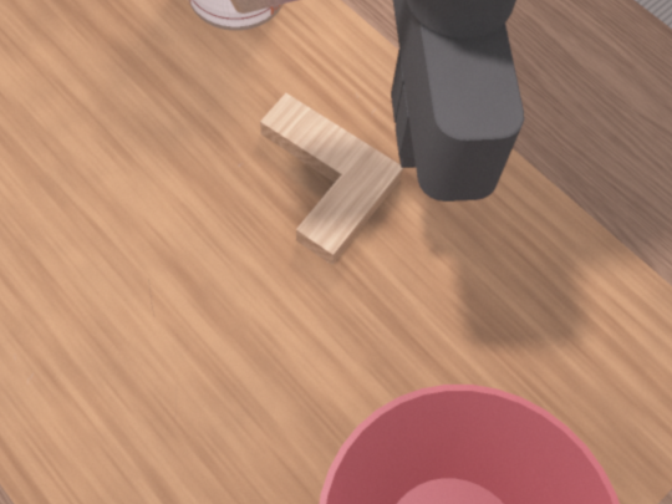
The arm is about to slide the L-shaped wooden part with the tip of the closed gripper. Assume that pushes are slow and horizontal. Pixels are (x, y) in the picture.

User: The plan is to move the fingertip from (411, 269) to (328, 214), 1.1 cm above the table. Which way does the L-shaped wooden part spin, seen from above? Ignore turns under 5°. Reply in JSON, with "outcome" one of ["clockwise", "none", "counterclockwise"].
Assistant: {"outcome": "clockwise"}
